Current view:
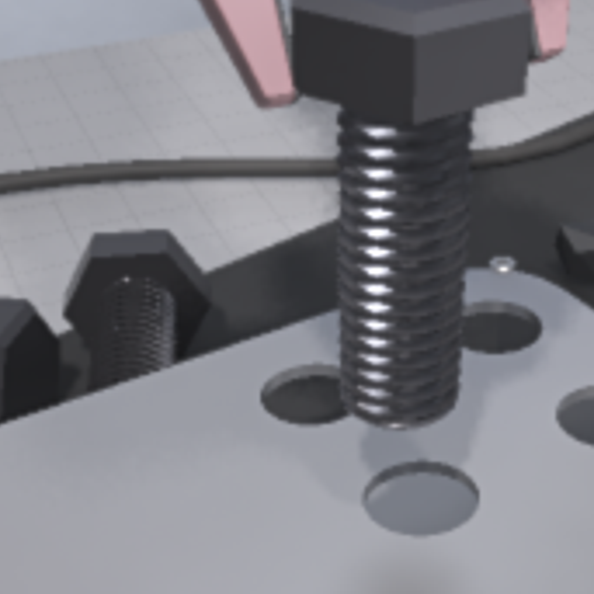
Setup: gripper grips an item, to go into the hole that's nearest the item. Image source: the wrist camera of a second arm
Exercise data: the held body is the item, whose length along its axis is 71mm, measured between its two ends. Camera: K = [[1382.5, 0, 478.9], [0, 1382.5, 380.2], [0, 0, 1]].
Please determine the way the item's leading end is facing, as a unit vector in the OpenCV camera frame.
[-0.05, 0.80, 0.59]
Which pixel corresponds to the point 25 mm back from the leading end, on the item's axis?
[402, 265]
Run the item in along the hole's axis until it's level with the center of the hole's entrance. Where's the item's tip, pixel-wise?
[402, 500]
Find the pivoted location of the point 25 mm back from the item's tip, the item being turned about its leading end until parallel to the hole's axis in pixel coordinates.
[396, 262]
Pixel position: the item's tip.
[399, 395]
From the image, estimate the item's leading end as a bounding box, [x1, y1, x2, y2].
[344, 363, 454, 429]
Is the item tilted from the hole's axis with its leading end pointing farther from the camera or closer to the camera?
farther
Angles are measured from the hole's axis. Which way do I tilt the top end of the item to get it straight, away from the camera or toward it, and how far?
Away from the camera, 1.5 degrees
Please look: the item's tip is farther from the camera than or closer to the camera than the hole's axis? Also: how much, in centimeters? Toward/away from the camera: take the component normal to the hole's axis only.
0.07 cm closer
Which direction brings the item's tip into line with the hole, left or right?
right
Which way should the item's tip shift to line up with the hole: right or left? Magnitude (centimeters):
0.33 cm right
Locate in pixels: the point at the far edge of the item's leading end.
[399, 363]
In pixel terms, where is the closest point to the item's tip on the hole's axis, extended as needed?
[419, 392]
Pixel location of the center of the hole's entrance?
[421, 497]
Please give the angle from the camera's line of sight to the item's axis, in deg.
52.9
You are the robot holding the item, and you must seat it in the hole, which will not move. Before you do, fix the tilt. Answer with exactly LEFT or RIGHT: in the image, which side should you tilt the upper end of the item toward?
LEFT
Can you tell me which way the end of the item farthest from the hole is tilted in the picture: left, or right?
Right
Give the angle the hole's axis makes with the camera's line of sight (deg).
50.3
